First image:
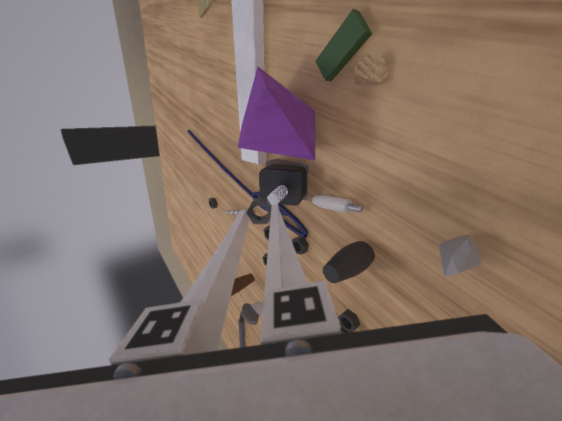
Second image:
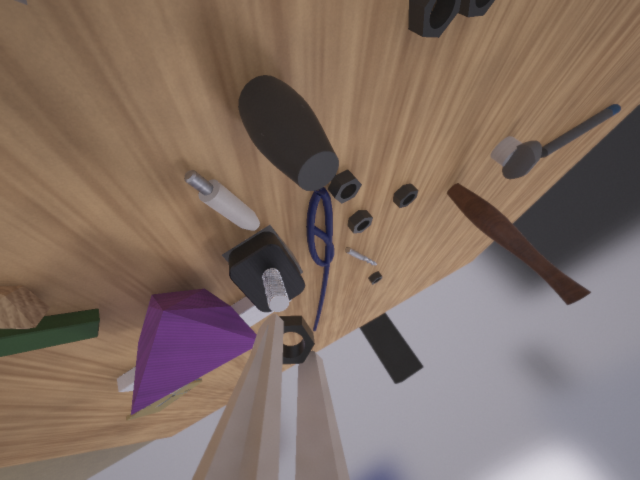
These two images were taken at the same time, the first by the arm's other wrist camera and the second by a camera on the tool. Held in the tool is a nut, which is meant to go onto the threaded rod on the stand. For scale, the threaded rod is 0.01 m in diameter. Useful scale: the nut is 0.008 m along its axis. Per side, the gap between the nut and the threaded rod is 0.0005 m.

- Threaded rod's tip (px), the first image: (272, 200)
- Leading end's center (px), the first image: (260, 209)
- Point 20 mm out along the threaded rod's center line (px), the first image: (262, 209)
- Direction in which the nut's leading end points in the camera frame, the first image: [0.00, -0.35, 0.93]
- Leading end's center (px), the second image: (290, 333)
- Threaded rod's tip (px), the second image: (279, 304)
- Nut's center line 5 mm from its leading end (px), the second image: (290, 340)
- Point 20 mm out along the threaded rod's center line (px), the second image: (287, 334)
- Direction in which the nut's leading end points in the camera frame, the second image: [-0.07, -0.19, 0.98]
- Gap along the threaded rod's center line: 17.8 mm
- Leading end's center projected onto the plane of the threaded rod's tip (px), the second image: (282, 306)
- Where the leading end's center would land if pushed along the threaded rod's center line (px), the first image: (269, 200)

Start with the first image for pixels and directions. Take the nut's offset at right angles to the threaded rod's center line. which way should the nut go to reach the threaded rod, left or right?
right

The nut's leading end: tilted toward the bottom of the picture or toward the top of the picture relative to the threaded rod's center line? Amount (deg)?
Down, 4°

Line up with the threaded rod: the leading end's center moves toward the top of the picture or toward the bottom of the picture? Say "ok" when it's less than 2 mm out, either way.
ok

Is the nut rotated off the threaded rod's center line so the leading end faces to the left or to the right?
Left

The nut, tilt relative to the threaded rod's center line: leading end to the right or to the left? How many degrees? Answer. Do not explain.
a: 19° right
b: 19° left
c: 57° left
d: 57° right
b

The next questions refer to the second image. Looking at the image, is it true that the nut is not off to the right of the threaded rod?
No

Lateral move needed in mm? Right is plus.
-1.3 mm
